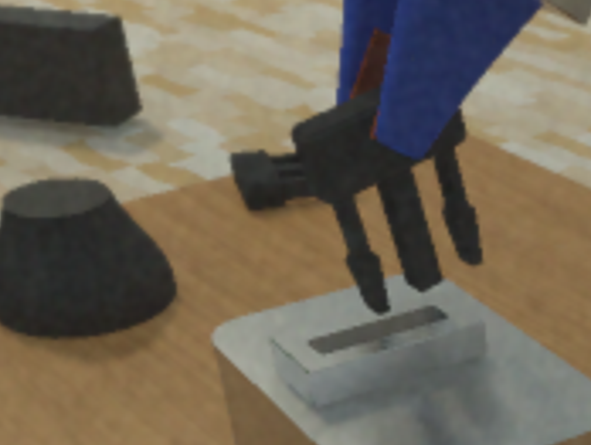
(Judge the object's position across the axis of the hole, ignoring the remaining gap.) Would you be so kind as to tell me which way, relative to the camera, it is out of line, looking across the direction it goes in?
Away from the camera
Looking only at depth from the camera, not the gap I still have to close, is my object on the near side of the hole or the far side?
It's on the far side.
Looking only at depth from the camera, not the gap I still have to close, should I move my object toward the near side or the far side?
Toward the near side.
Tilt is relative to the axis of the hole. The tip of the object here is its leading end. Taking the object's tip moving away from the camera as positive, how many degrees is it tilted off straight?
3°
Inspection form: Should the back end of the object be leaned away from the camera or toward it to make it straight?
The back end should be leaned 3° away from the camera.
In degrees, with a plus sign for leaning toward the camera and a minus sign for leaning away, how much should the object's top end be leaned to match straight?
-3°
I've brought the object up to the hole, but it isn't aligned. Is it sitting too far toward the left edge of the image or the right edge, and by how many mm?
The right edge, 11.3 mm
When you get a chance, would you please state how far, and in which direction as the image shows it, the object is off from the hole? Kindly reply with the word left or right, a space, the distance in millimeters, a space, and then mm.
right 11.3 mm
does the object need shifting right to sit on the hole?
no
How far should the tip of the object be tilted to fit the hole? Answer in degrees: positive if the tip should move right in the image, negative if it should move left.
-11°
